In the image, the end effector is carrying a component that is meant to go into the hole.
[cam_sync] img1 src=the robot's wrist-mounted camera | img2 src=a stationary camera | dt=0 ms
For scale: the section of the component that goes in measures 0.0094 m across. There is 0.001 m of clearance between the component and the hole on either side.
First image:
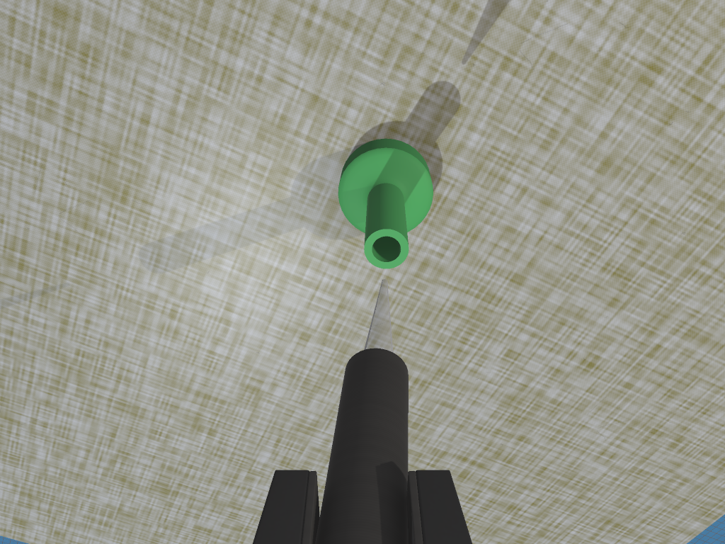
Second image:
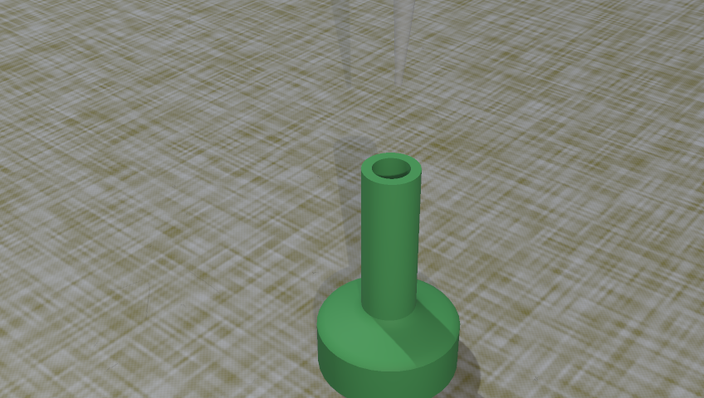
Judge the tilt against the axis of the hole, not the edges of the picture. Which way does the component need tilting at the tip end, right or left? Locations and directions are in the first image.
Left
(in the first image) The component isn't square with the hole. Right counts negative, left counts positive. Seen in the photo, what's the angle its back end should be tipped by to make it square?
-3°
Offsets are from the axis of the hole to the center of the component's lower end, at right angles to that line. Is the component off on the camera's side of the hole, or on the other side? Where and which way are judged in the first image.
the camera's side
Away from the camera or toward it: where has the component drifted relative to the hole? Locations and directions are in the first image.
Toward it
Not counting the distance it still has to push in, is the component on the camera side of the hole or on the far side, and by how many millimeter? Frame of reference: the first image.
On the camera side, 1.3 mm.
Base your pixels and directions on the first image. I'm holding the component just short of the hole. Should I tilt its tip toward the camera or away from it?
Toward the camera.
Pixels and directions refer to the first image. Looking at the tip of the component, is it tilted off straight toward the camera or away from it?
Away
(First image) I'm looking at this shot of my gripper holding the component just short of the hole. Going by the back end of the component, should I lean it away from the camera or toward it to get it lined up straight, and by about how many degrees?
Away from the camera, 2°
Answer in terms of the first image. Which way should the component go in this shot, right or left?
It should go right.
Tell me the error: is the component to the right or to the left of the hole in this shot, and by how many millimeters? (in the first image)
To the left, 0.8 millimeters
